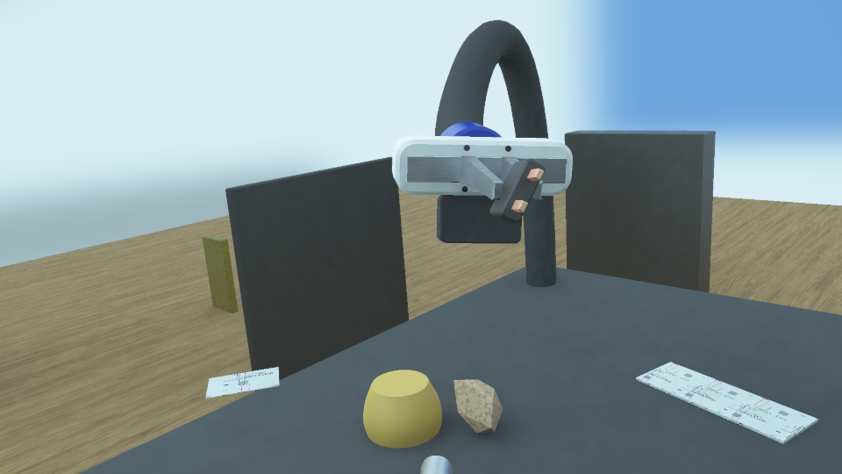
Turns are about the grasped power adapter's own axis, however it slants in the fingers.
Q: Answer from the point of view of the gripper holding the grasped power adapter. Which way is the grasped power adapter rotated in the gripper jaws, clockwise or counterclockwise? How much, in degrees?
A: 27° counterclockwise

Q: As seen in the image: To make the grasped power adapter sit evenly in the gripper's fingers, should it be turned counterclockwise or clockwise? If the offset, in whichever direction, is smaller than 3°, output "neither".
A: counterclockwise

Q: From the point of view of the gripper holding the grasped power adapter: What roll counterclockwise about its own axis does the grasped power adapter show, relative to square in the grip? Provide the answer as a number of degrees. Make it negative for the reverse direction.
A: 27

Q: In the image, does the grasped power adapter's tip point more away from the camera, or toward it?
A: toward
